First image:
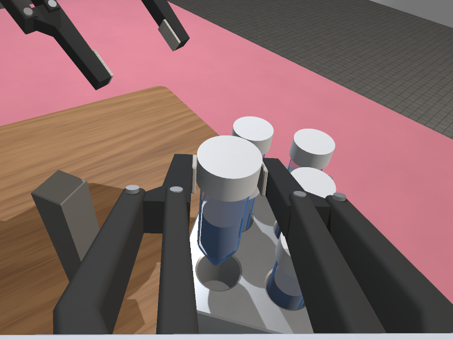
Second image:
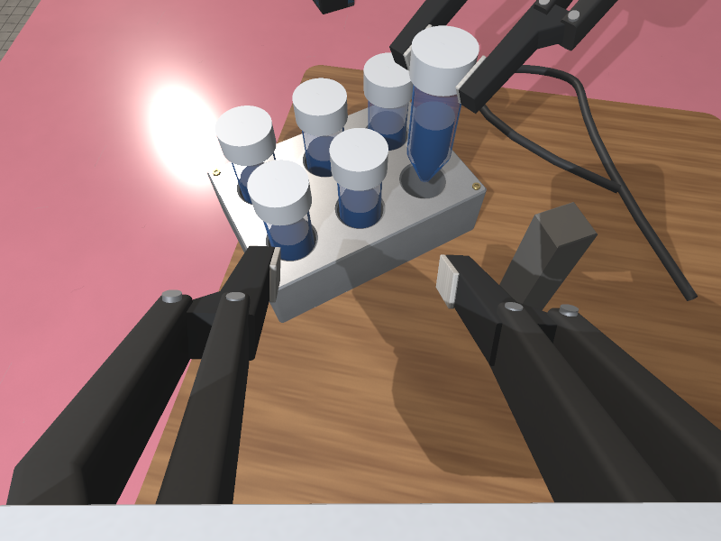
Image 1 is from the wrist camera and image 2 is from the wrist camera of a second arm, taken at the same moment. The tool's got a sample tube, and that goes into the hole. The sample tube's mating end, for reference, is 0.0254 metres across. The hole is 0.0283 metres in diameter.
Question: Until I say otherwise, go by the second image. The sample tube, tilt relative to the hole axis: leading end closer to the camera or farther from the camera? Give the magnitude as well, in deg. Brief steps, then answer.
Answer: If it were straight, the sample tube would be seen about 41° from end-on
It's seen about 41° from end-on
Its upper end leans 41 - 41 = 0°
=> 0 degrees

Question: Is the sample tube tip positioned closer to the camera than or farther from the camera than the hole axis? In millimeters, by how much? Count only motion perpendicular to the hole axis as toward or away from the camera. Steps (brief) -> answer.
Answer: The second image: leading end at (424, 178), hole at (423, 179)
The first image: leading end at (215, 261), hole at (218, 269)
Let g be the gap along the axis, d the offset away from the second image's camera, and s the offset to the right in the second image
s ≈ 0.5 mm
In the second image it looks 0.8 mm out along the axis: 0.66 g + 0.76 d = 0.8
In the first image it looks 4.6 mm out along the axis: 0.51 g - 0.61 d - 0.6 s = 4.6
Solving: g = 5.3 mm, d = -3.6 mm
=> 3.6 mm closer
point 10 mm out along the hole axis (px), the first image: (220, 260)
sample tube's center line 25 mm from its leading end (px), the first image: (218, 238)
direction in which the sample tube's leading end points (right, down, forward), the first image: [-0.10, 0.73, 0.68]
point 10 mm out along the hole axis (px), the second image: (425, 168)
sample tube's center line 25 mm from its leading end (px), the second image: (429, 149)
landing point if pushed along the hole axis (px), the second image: (423, 184)
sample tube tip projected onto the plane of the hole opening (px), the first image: (214, 265)
